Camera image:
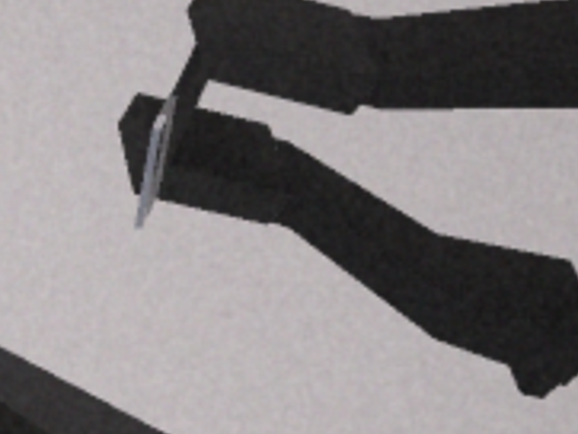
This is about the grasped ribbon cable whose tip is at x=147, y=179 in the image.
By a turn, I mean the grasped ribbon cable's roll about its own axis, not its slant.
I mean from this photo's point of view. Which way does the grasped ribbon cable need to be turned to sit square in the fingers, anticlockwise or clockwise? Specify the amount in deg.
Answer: 19° clockwise
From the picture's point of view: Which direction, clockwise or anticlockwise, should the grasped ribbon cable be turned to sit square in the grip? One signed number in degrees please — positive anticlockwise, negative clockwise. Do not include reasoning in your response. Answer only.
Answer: -19
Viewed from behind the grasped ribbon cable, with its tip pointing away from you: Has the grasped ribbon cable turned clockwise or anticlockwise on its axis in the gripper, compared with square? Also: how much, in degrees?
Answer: 19° clockwise
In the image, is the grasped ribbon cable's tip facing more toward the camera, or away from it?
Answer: Toward
